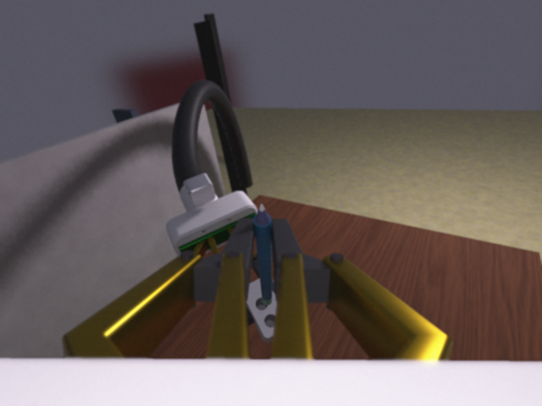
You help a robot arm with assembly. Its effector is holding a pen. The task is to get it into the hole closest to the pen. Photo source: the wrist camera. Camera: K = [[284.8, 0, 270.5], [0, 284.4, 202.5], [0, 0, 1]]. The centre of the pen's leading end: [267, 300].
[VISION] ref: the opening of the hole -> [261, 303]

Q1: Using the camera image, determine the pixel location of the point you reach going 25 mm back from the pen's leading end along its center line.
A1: [266, 291]

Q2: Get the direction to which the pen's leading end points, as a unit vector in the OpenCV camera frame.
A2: [0.01, 0.58, 0.82]

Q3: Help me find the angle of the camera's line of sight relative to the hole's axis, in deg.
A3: 14

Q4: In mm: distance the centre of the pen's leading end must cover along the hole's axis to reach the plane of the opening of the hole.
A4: Unclear when looking along the axis: roughly 2 to 32 mm. A look from the side would help.

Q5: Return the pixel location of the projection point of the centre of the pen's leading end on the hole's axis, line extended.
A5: [261, 299]

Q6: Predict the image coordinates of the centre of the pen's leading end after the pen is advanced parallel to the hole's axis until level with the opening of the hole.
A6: [266, 304]

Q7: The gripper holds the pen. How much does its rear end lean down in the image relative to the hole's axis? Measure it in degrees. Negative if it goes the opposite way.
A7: -1

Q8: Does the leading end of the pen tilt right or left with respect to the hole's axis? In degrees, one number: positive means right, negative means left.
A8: 2

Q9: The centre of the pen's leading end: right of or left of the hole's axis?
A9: Right

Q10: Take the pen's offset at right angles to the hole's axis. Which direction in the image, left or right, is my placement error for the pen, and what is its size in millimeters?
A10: Right, 5 mm
